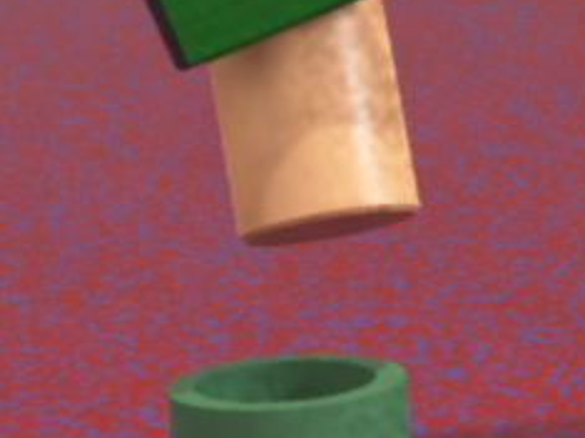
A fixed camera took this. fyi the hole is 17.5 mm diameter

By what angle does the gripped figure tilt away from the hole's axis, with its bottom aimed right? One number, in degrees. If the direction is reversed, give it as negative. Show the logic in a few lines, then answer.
Bottom at (330, 228)
10 mm back along its center line: (311, 125)
If it were straight, that would be at (322, 124)
The difference has a component of 10.6 px left
At about 10.58 px/mm, that's 10.6 / 10.58 = 1.0 mm
Its upper end leans asin(1.0 / 10) = 6° that way, so its bottom points right
So: 6
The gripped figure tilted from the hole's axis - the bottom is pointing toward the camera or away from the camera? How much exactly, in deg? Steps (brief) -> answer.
If it were straight, the gripped figure would be seen about 80° from end-on
It's seen about 97° from end-on
Its upper end leans 97 - 80 = 17° away from the camera, so its bottom points toward the camera
So: toward, 17 deg
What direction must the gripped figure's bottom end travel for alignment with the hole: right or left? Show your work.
Bottom at (330, 228), hole at (285, 381)
Gap along the axis ≈ 14.4 mm
Pushed straight in, it lands at (340, 376)
Its miss has a component of 56.0 px right
Scale that way ≈ 10.49 px/mm
Offset = 56.0 / 10.49 = 5.3 mm
So: left
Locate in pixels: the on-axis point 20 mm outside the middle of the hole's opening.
(269, 175)
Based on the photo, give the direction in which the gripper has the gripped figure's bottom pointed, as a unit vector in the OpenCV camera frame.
[0.16, 0.98, -0.14]
